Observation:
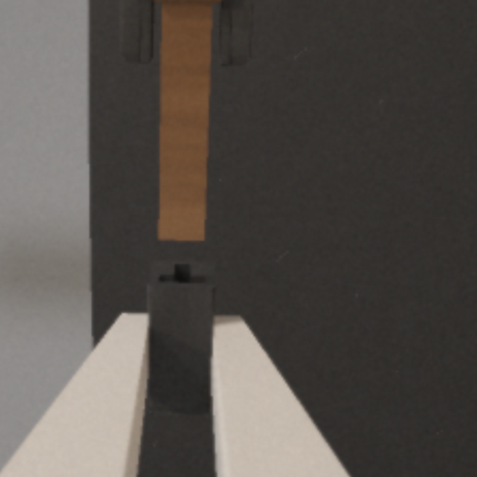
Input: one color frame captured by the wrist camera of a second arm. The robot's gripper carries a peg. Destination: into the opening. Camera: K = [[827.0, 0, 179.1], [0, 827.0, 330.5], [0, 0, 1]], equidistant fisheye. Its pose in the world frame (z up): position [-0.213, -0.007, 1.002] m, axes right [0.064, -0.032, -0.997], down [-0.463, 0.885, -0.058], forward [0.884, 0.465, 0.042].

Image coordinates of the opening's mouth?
(182, 273)
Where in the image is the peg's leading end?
(182, 231)
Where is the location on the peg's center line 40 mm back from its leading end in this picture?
(187, 16)
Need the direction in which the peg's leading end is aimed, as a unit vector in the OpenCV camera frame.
[-0.02, 0.86, 0.50]
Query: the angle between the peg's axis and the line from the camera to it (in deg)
67 degrees
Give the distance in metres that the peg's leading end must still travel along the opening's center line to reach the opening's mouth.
0.0107 m
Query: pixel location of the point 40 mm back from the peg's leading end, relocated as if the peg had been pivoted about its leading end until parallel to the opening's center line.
(187, 15)
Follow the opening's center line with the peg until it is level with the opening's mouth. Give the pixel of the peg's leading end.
(180, 283)
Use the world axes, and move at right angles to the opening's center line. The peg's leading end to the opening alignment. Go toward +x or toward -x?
+x
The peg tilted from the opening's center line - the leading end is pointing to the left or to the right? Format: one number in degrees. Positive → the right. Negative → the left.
0
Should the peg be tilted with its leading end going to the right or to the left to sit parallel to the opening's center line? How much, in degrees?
0 degrees
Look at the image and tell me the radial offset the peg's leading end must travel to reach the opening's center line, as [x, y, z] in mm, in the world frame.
[4.8, 0.0, 0.0]
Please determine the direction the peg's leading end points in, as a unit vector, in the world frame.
[0.05, 1.00, -0.01]
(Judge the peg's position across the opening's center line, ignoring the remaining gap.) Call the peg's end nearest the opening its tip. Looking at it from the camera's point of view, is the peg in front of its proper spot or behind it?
front
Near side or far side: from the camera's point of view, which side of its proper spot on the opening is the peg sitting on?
Near side
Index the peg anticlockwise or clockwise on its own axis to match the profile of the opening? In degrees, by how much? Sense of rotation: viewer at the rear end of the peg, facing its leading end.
anticlockwise, 1 degree
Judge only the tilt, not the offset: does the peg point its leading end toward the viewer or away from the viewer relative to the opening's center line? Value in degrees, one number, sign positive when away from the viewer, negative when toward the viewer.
3
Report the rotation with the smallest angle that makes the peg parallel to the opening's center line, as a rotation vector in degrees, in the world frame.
[0, 0, 3]
